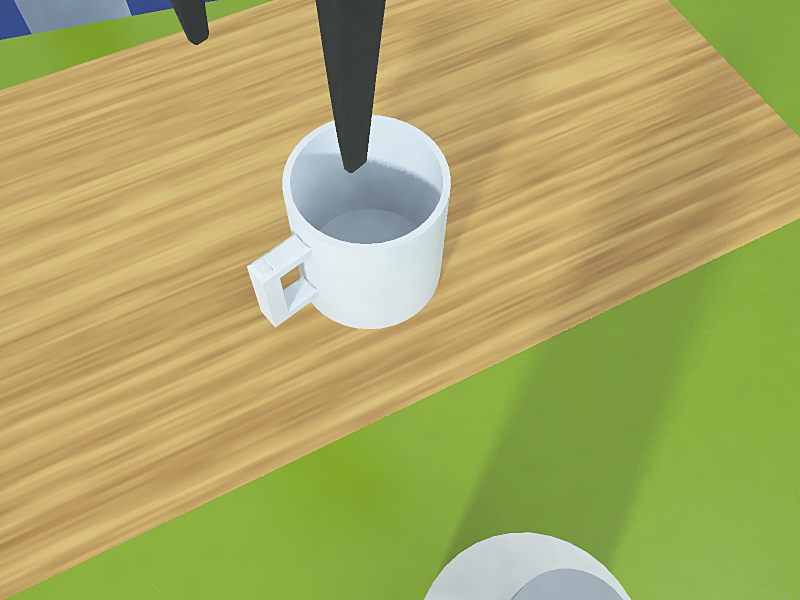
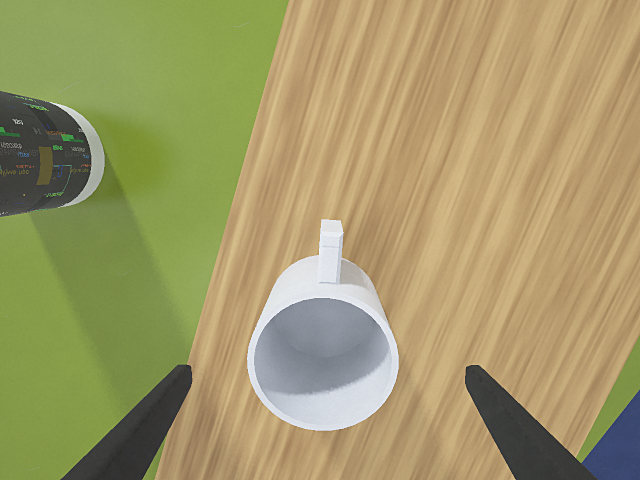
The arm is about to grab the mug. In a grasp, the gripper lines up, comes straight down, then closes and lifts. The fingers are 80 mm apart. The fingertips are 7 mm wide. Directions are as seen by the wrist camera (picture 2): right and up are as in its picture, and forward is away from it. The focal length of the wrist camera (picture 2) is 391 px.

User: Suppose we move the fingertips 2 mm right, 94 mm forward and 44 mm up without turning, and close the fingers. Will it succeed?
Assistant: Yes.
